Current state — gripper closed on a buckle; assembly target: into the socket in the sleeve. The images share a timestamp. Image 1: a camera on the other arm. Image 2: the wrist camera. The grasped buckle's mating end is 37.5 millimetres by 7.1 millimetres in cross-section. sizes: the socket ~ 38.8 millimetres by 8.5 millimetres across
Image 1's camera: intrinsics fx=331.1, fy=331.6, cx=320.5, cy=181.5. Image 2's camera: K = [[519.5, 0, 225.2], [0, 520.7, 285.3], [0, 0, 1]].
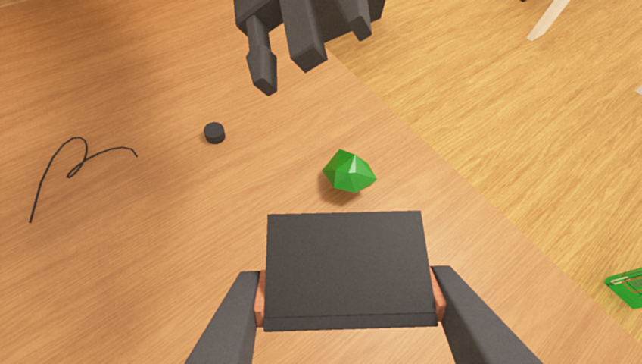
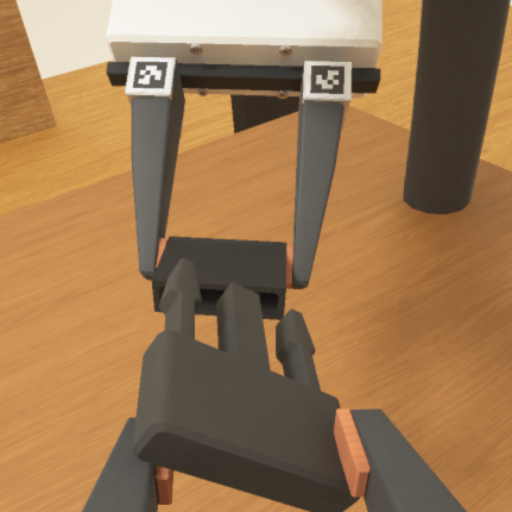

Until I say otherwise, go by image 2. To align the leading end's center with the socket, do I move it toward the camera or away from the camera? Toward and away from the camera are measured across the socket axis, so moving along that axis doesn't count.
Away
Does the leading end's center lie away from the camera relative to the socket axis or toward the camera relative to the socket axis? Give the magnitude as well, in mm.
Toward, 27.7 mm
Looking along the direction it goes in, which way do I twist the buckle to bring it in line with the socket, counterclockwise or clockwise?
Twist it 31.3° counterclockwise.
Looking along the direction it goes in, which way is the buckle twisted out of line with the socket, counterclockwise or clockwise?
It's twisted 31.3° clockwise out of line.
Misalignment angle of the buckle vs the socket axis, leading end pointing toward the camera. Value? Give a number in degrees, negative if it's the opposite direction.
2.2
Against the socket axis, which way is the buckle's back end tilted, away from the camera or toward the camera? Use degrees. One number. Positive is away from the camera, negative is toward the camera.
2.2
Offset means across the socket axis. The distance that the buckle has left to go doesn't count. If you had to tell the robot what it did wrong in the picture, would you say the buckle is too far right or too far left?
I'd say it's too far right.
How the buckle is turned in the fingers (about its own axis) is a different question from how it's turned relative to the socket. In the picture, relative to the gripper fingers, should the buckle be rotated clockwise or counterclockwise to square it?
It should be rotated counterclockwise.
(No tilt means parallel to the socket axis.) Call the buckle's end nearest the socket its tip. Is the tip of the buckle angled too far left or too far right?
Too far left
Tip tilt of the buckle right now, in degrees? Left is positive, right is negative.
+8.7°
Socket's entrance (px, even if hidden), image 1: (342, 218)
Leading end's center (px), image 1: (309, 60)
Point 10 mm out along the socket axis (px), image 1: (341, 187)
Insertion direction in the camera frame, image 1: [0.03, 0.92, -0.39]
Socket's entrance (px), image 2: (218, 300)
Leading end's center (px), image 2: (237, 297)
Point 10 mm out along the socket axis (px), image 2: (214, 319)
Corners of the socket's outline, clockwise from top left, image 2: (158, 286), (279, 293), (277, 314), (160, 307)
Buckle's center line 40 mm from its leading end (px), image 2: (251, 439)
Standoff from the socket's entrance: 35.4 mm
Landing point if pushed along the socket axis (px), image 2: (247, 227)
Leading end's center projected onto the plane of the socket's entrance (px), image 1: (312, 184)
